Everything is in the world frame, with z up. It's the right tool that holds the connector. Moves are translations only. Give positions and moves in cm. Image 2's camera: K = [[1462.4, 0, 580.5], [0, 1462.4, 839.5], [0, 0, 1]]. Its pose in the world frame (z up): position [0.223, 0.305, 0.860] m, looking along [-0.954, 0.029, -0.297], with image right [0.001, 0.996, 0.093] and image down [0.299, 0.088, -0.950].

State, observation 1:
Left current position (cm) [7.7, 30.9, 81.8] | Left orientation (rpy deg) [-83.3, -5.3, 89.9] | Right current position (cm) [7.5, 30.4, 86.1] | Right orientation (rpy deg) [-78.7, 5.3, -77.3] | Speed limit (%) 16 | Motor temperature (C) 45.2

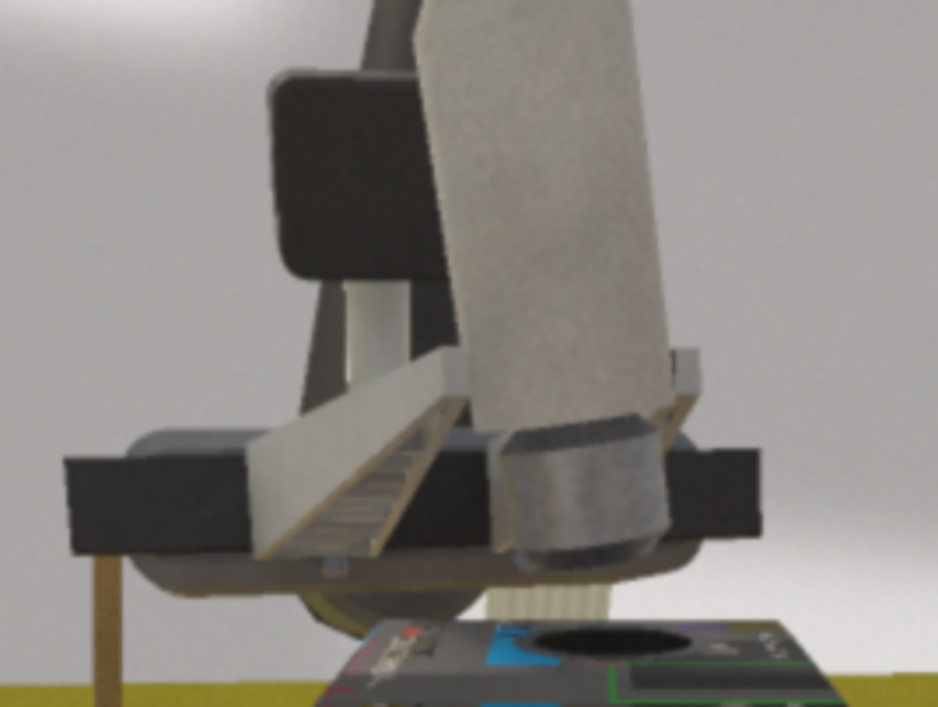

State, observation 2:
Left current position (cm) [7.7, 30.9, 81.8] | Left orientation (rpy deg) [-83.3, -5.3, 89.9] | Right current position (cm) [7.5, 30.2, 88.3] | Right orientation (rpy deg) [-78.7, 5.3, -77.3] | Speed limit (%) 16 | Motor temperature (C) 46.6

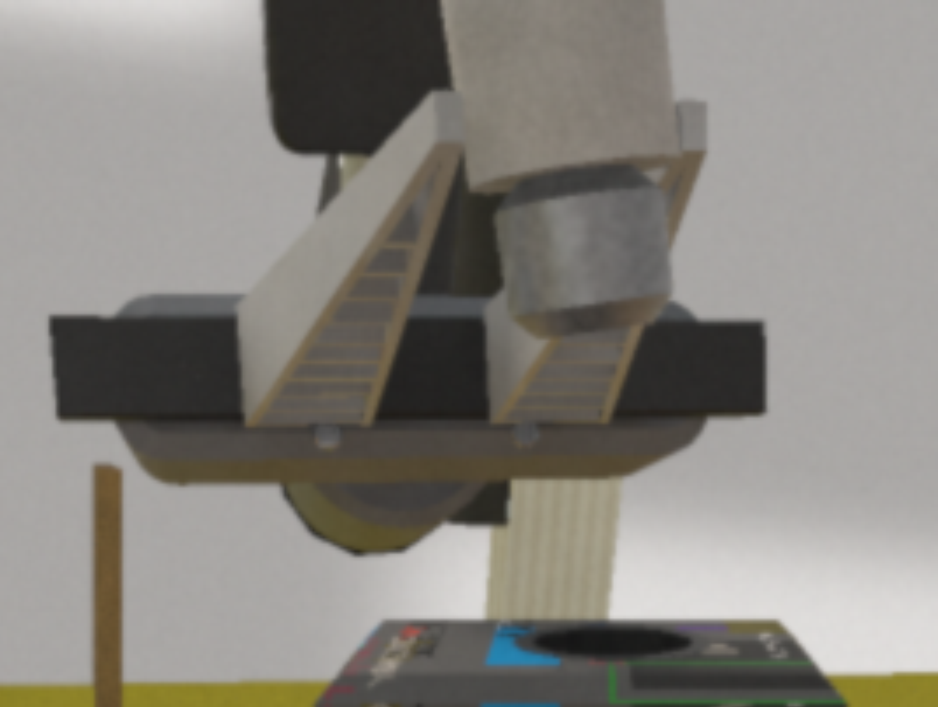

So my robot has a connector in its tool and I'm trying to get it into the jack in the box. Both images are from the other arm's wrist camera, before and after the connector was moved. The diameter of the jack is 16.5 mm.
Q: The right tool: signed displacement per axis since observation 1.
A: [0.0, -0.2, 2.2]

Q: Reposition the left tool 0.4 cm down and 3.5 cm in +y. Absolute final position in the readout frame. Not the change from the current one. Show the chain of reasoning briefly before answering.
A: Now at [7.7, 30.9, 81.8]
Move by [0.0, 3.5, -0.4]
x: 7.7 + 0.0 = 7.7
y: 30.9 + 3.5 = 34.4
z: 81.8 - 0.4 = 81.4
So: [7.7, 34.4, 81.4]
